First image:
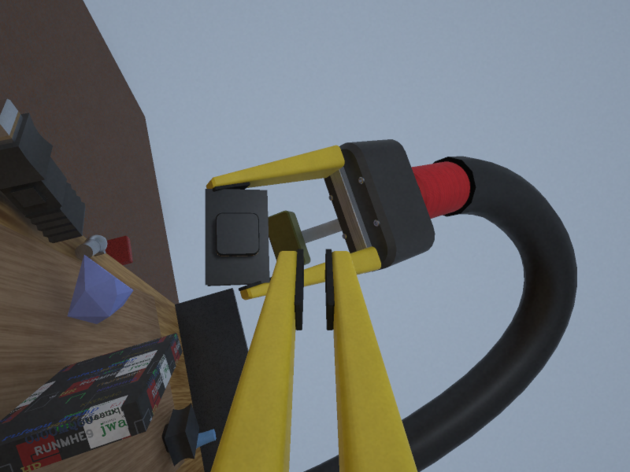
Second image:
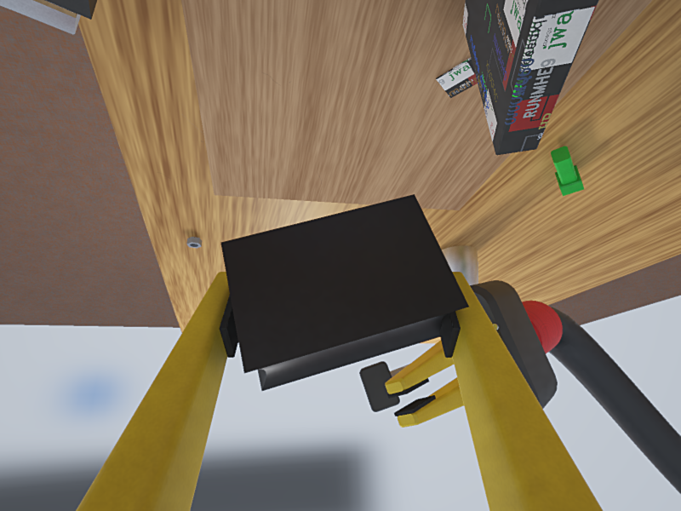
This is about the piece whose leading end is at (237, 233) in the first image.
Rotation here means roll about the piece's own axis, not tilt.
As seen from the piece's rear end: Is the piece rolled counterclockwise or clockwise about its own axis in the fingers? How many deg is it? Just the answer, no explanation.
16.7 degrees counterclockwise
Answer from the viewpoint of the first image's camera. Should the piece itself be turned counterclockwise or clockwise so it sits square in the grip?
counterclockwise
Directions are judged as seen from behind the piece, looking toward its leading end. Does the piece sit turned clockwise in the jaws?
no
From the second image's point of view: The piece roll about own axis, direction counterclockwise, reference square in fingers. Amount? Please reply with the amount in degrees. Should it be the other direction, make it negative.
16.7
